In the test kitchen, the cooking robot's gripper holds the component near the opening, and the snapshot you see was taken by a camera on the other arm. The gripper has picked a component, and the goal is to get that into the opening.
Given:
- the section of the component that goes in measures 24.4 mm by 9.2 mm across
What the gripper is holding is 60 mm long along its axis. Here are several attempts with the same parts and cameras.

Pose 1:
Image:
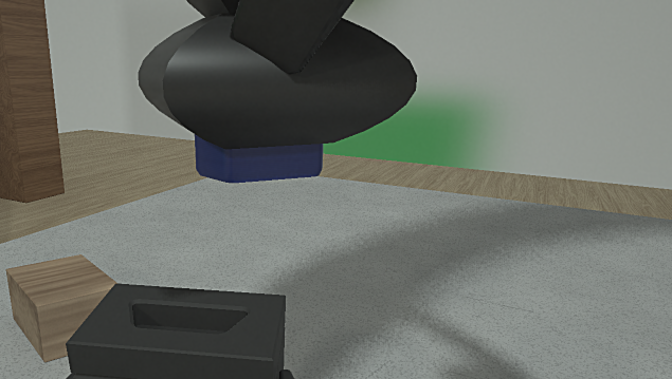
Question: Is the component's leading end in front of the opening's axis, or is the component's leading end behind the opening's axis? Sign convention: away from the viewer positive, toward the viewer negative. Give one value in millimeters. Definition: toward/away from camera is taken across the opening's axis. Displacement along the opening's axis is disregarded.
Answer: -2.1
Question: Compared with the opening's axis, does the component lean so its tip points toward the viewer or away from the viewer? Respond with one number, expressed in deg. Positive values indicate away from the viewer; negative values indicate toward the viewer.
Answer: -3.6

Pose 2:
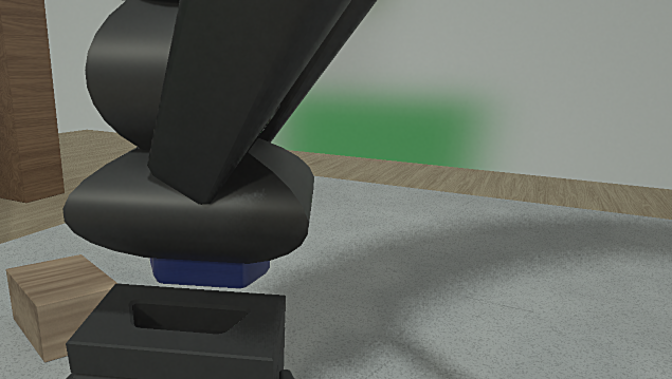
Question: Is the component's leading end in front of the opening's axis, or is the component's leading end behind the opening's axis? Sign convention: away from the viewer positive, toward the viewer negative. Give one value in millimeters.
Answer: -2.2
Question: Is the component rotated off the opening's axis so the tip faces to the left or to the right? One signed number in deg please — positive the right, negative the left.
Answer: -0.5
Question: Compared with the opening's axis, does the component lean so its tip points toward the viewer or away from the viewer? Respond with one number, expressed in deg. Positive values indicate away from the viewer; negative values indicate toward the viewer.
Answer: -2.0

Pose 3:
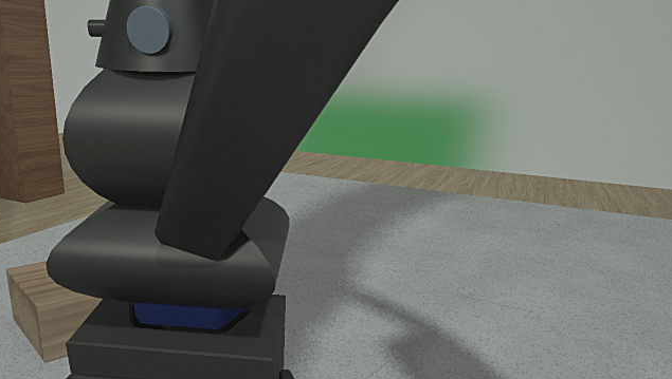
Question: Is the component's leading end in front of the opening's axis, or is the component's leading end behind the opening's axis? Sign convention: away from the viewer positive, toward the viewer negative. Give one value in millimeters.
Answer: 0.2
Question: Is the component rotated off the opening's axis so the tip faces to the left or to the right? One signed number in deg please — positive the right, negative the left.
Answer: 0.1
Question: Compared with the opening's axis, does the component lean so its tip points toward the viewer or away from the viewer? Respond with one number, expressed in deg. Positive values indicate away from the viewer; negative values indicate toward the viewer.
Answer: 0.2

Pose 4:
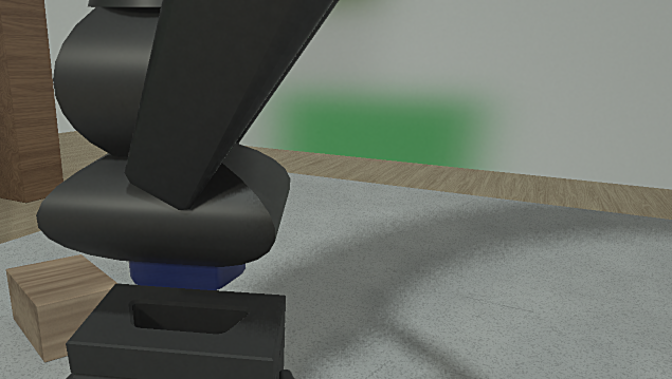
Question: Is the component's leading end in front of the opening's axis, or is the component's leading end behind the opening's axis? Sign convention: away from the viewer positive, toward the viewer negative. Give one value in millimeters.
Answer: 0.0
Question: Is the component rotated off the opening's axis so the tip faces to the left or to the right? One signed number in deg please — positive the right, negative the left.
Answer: 0.0
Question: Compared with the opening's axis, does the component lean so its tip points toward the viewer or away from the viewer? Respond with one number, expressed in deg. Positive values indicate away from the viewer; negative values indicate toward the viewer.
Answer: 0.0

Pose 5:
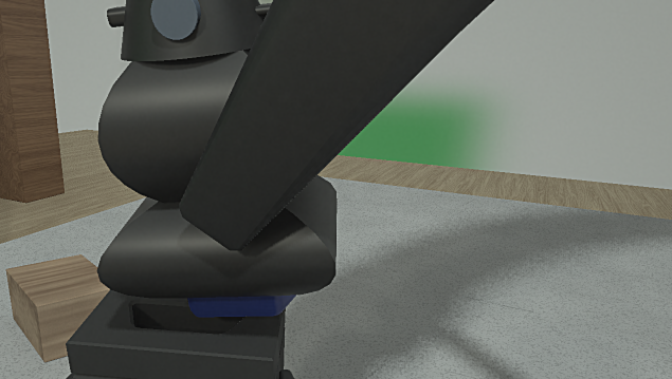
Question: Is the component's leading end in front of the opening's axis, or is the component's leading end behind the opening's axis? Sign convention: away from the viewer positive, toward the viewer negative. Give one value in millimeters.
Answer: -2.4
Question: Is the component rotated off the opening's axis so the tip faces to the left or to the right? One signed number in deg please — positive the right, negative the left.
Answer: 7.5
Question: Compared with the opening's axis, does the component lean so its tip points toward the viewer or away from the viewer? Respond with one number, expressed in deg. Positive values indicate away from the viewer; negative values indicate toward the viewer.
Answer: 4.1

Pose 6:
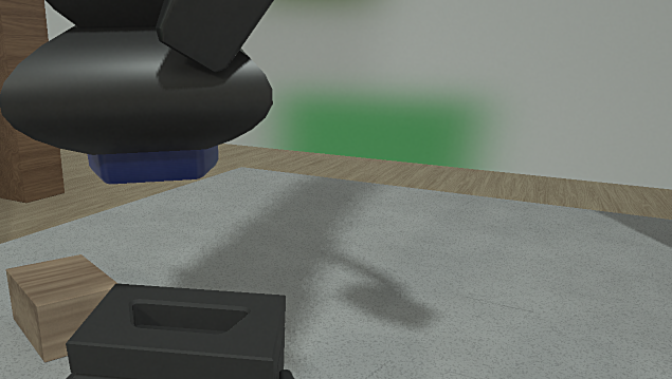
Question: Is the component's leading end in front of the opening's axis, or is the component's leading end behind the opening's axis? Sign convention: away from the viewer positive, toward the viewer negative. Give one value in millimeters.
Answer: 3.2
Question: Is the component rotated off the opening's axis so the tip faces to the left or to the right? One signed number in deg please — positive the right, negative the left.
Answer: 1.4
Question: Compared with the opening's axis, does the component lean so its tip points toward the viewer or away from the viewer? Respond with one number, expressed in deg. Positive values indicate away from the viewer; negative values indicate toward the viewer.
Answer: 3.2

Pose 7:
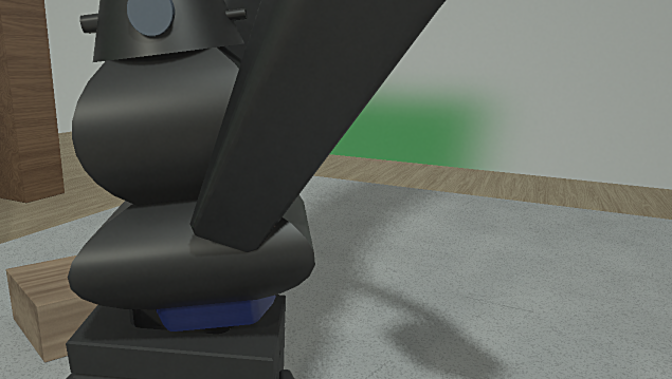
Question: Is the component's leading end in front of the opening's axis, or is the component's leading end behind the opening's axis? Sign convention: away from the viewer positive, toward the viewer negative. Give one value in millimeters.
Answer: -5.4
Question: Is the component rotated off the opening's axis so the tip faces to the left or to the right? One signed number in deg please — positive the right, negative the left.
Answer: 6.6
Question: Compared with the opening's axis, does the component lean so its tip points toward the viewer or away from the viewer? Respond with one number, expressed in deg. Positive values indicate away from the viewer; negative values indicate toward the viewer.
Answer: -3.5
